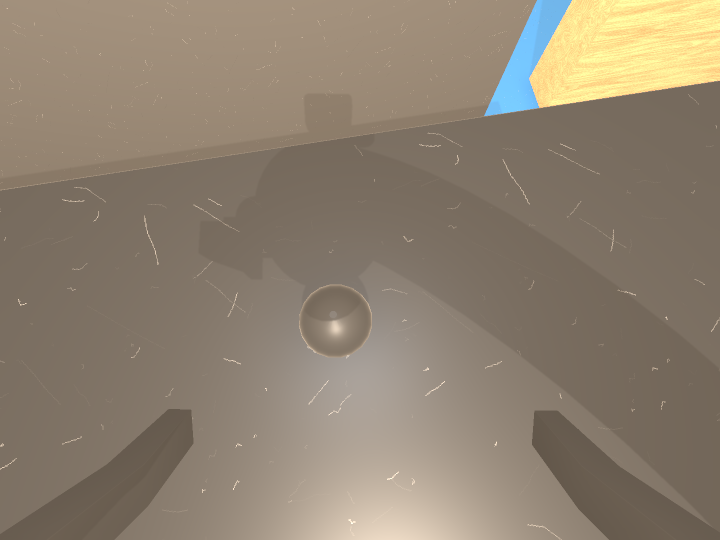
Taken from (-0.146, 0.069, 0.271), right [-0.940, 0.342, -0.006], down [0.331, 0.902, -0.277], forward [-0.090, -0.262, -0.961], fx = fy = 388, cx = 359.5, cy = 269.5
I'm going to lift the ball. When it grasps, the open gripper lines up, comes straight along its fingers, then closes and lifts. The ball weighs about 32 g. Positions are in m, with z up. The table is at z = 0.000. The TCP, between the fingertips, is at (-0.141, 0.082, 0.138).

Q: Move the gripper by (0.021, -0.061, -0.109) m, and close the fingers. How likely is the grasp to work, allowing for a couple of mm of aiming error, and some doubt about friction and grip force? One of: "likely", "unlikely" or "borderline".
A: likely
